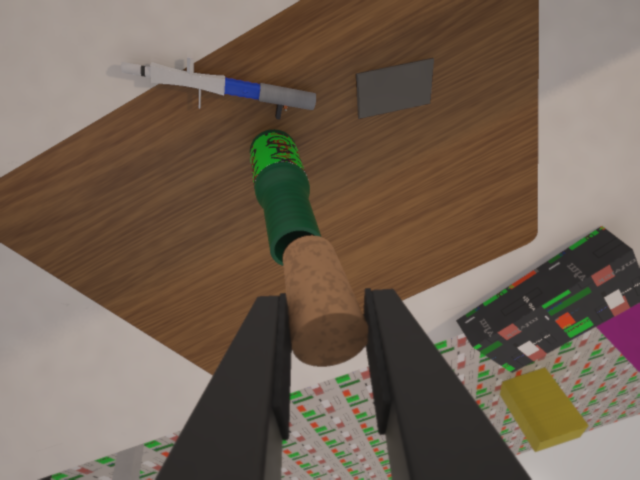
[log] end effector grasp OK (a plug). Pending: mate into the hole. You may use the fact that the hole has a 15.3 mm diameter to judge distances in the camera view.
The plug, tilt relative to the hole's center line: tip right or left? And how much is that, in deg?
0°

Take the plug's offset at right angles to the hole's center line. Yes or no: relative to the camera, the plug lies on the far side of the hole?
No

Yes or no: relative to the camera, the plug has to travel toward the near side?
No

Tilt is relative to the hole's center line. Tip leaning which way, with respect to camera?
Away from the camera.
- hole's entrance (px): (297, 248)
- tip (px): (309, 257)
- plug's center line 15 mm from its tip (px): (320, 298)
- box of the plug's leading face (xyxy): [283, 235, 334, 277]
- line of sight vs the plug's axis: 38°
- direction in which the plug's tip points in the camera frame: [-0.18, -0.56, 0.81]
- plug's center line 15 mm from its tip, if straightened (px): (321, 303)
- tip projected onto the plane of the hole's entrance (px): (294, 203)
